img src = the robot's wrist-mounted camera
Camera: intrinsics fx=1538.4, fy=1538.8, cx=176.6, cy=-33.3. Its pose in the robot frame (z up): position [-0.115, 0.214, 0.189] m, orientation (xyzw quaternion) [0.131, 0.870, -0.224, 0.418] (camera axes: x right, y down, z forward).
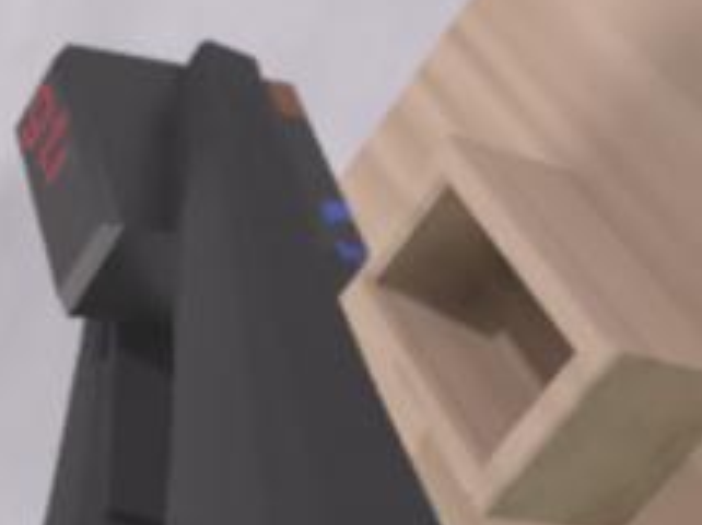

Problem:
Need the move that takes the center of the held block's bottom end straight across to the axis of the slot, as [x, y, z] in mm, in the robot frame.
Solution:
[3.1, 4.4, 0.0]
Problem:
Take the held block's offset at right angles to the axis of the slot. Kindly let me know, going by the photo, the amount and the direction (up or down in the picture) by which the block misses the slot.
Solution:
Up, 5 mm
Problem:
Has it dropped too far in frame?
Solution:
No
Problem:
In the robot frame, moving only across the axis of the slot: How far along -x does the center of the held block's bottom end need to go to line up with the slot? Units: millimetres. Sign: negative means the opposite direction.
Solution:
-3
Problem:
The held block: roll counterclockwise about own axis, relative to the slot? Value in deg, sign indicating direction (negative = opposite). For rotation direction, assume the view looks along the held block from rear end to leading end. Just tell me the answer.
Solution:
-8
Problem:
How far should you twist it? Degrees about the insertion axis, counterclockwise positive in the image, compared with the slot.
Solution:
+8
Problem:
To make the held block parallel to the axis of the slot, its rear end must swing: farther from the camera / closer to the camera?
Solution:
closer
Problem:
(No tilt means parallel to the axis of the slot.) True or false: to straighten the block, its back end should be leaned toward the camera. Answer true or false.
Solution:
true
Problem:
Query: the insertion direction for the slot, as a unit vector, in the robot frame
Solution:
[0.00, 0.00, -1.00]
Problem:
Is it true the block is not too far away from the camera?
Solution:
Yes
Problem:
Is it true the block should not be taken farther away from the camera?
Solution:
No
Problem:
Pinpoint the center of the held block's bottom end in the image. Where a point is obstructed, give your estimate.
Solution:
(311, 207)
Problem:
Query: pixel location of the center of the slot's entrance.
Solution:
(462, 312)
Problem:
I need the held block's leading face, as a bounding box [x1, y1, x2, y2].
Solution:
[258, 102, 370, 320]
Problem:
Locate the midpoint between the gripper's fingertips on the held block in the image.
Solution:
(177, 126)
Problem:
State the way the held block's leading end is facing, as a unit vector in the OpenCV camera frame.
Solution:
[0.86, 0.18, 0.47]
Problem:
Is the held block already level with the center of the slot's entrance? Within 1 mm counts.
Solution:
no
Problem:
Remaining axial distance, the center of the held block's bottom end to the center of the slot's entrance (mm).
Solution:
20 mm
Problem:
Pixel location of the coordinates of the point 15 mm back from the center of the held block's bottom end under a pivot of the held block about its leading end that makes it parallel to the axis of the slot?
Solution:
(157, 167)
